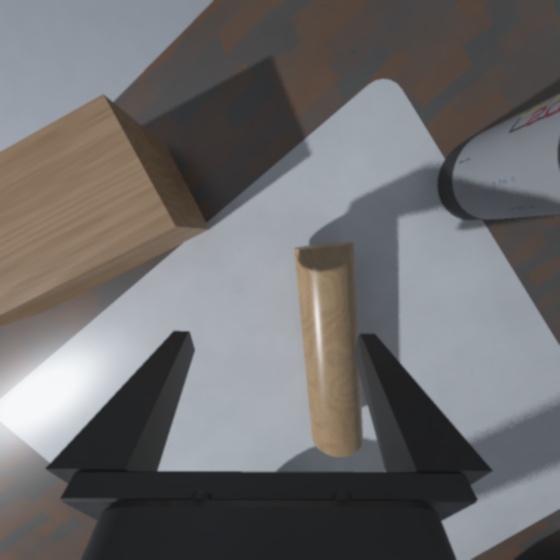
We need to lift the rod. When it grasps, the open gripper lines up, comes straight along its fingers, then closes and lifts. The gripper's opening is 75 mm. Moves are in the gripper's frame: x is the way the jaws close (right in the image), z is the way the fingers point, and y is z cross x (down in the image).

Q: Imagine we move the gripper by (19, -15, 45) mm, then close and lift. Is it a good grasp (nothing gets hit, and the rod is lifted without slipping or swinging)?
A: No

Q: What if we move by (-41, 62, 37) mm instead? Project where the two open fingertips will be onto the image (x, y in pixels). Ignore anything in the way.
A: (167, 355) and (270, 357)

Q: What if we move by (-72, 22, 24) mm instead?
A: (89, 330) and (217, 332)

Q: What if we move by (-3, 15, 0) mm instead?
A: (192, 360) and (344, 362)

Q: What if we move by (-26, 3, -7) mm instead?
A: (129, 356) and (299, 358)
